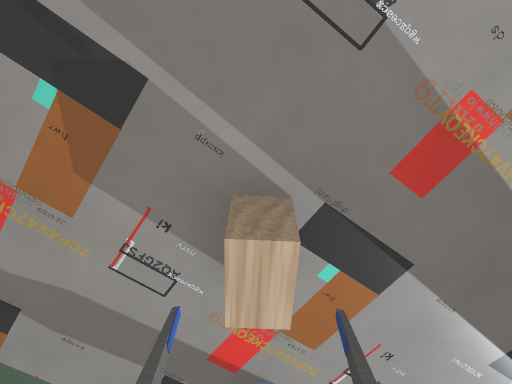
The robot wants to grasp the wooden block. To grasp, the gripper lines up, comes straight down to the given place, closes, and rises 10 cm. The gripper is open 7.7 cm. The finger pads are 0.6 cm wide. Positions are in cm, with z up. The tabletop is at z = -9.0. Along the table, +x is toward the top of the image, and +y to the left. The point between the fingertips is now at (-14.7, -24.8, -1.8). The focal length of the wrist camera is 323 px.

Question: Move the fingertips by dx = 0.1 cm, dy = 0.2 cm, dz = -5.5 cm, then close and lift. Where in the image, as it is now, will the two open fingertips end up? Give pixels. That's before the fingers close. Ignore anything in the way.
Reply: (196, 244) and (315, 246)

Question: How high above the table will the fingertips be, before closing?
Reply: 1.8 cm

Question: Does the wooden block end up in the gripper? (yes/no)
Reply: yes

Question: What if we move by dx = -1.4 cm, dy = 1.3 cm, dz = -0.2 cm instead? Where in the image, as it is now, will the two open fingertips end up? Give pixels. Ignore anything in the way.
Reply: (158, 326) and (306, 329)

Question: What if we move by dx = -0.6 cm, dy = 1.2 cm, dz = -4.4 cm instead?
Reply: (178, 263) and (301, 265)
